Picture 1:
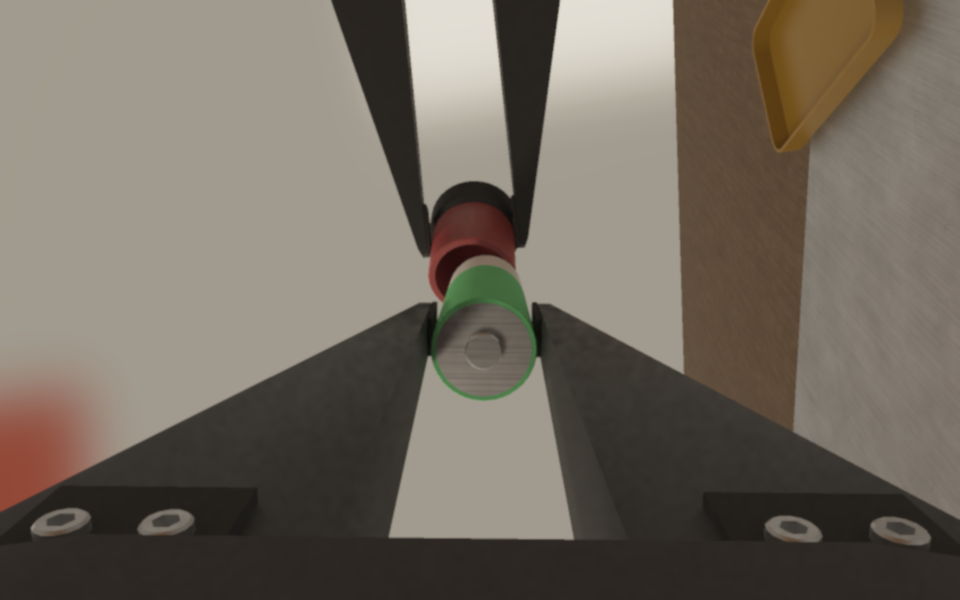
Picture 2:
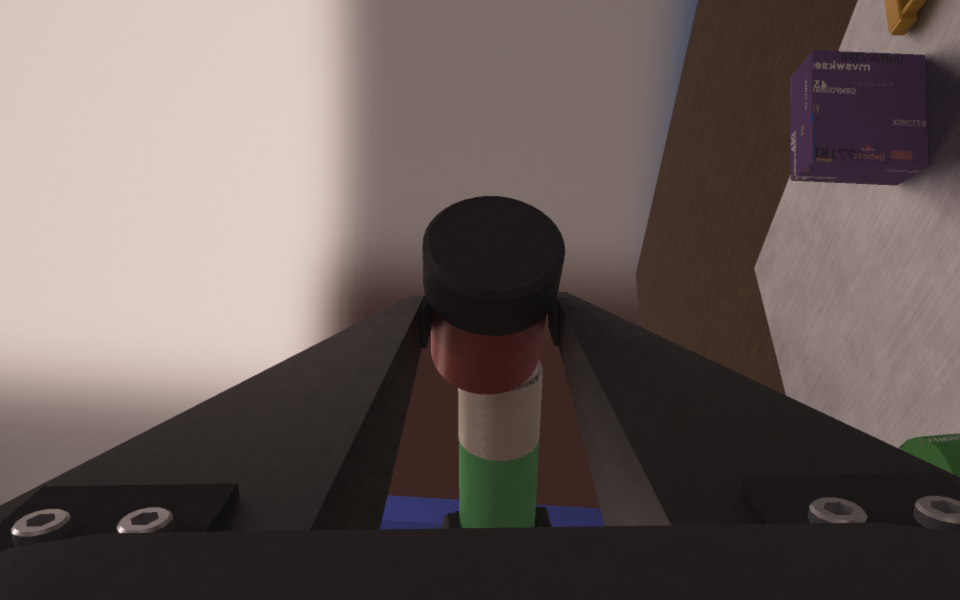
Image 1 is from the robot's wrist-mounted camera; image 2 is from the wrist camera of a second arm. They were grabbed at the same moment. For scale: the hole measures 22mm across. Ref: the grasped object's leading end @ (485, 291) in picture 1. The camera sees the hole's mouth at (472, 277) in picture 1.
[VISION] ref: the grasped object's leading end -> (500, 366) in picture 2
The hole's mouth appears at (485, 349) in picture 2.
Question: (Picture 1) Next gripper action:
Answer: Tilt the grasped object's back end 23° farther from the camera, pivoting on its tip. Shift the grasped object 0.41 cm left. Then slide it straight in.
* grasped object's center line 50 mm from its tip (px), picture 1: (484, 328)
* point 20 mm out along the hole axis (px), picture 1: (470, 315)
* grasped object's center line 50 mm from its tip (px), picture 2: (497, 518)
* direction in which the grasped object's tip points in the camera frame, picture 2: [0.00, -0.88, -0.47]
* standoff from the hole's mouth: 0.77 cm
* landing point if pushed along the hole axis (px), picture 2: (502, 348)
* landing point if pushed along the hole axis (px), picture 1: (486, 277)
